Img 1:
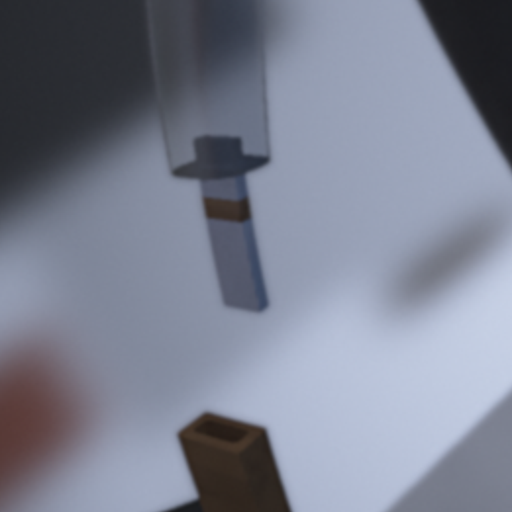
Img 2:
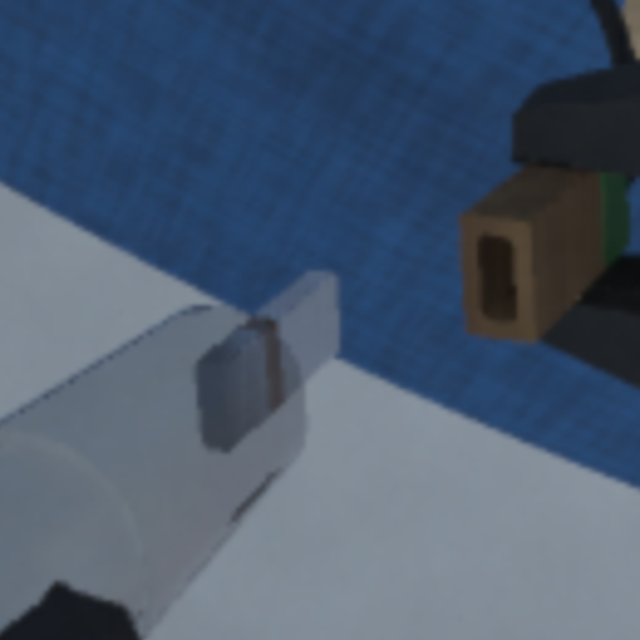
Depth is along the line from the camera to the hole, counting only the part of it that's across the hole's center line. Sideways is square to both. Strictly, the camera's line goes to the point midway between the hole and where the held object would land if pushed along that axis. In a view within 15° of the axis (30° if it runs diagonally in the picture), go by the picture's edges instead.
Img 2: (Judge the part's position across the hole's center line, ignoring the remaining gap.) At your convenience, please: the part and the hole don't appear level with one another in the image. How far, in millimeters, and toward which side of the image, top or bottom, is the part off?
Toward the top, 6.0 mm

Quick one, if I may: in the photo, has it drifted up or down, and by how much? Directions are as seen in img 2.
Up, 6.0 mm

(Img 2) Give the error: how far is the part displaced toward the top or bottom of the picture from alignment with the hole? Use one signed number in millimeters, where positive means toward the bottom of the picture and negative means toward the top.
-6.0 mm

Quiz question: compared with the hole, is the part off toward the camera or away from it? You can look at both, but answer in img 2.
Away from it

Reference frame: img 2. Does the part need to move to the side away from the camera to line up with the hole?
No

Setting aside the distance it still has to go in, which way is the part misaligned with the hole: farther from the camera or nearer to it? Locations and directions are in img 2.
Farther

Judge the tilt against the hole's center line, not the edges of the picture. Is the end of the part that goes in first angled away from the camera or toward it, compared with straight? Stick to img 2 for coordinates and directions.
away

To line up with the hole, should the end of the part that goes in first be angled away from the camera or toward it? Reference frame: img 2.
toward

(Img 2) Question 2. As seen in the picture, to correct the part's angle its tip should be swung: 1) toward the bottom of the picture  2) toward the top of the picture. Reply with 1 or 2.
1
